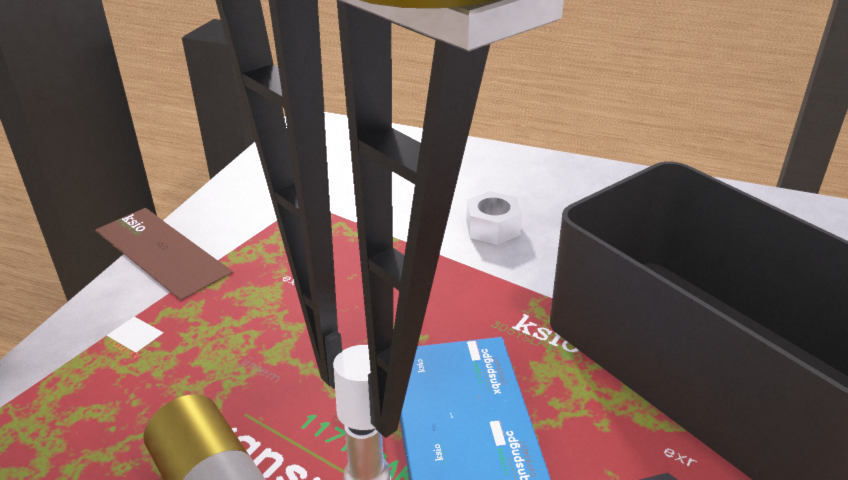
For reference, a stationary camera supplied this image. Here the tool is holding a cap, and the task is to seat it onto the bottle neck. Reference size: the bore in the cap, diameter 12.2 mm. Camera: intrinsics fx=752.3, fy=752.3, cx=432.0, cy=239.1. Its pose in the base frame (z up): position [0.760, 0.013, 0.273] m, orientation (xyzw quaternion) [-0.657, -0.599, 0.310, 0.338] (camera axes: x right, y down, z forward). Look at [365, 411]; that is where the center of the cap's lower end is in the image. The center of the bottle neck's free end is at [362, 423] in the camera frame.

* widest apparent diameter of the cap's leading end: 57 px
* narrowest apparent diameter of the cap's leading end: 38 px
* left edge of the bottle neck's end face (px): [344, 425]
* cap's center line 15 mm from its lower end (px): [363, 369]
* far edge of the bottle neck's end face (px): [361, 409]
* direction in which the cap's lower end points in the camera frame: [-0.01, 0.88, 0.47]
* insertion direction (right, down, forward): [0.00, 0.81, 0.58]

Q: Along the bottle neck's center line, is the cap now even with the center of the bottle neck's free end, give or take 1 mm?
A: no
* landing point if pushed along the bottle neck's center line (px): [366, 427]

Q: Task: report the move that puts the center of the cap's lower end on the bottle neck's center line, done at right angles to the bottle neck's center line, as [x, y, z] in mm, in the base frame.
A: [-1.8, -1.2, 0.0]

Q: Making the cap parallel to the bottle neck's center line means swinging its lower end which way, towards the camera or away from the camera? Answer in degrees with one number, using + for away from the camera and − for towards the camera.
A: +7

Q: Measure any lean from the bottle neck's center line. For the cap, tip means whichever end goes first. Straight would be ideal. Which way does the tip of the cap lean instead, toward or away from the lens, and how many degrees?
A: Toward the lens, 7°

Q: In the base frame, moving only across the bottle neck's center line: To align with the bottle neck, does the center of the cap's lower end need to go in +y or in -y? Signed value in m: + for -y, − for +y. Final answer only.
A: +0.0012

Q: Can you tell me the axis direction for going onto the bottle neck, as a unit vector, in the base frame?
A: [0.00, 0.00, -1.00]

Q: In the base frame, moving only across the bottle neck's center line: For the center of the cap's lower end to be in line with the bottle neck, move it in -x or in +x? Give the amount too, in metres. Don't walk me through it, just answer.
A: -x, 0.0018 m

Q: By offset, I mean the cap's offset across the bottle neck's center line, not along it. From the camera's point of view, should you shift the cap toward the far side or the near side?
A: The far side

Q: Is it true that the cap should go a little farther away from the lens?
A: Yes

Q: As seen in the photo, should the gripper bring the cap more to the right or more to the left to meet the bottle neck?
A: It should bring it more to the left.

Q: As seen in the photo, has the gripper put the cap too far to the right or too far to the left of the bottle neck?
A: It has put it too far to the right.
